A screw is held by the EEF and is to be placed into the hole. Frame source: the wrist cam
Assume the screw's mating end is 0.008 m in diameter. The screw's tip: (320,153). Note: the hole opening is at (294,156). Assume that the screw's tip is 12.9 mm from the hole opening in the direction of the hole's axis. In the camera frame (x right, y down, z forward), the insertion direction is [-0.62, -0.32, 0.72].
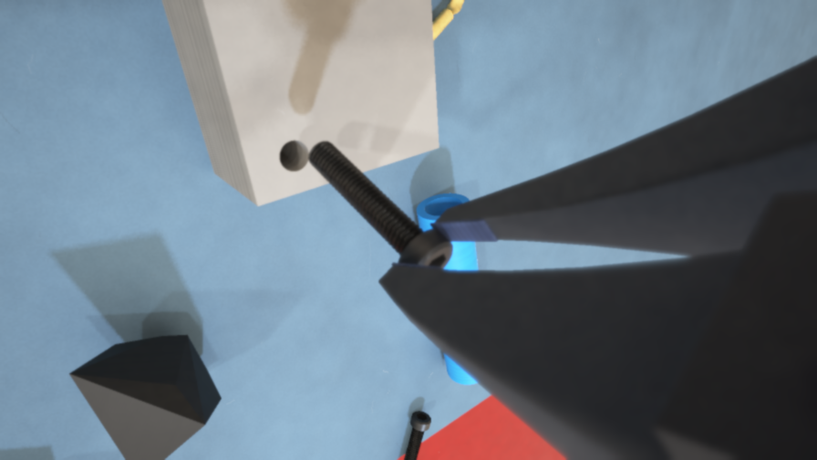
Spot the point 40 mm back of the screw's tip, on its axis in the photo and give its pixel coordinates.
(419,250)
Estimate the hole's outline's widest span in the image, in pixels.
32 px
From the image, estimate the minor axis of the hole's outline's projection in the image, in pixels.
29 px
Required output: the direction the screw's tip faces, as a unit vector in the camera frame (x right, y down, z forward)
[-0.65, -0.63, 0.44]
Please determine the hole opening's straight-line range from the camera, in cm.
13.2 cm
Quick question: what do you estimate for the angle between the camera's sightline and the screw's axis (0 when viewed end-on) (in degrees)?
49°
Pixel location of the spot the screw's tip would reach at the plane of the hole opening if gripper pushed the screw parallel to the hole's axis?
(299,144)
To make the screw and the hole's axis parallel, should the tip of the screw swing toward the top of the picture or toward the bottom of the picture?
down
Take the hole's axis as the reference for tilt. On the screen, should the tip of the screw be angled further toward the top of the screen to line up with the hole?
No
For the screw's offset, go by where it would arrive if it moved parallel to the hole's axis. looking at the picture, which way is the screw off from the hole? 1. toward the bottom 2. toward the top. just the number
2
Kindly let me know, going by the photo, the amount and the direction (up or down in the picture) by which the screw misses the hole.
Up, 3.6 mm
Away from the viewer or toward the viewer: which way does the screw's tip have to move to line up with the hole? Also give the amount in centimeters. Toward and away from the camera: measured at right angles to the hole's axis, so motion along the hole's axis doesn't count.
0.00 cm
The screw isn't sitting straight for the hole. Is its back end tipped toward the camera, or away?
Away
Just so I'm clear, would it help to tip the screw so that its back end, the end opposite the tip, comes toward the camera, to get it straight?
Yes
